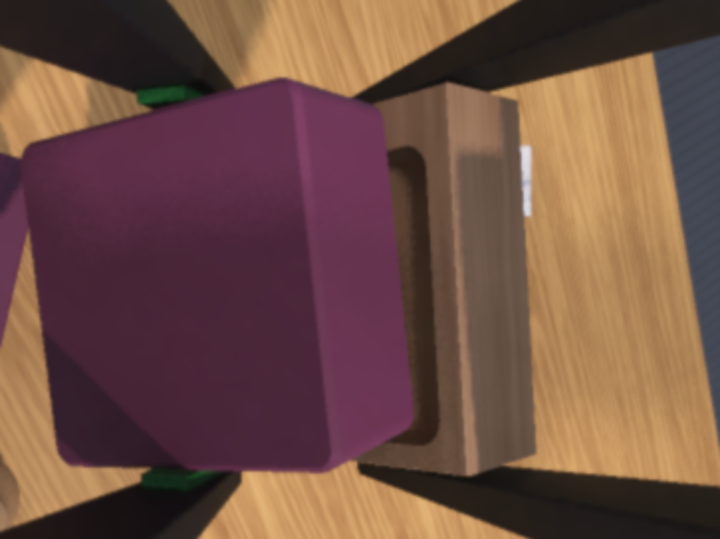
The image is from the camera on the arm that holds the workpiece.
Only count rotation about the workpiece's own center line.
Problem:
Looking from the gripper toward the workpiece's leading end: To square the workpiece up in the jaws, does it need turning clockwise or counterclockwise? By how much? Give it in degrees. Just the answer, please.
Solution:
clockwise, 5.1 degrees
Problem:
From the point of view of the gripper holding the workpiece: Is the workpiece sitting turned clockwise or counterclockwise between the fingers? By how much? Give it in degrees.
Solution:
counterclockwise, 5.1 degrees
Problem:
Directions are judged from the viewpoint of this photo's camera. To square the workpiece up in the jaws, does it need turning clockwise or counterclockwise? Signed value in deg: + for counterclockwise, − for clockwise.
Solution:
-5.1
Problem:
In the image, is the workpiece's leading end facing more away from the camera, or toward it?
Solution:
away
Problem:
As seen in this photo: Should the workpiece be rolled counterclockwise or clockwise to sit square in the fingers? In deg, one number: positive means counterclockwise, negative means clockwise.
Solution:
-5.1
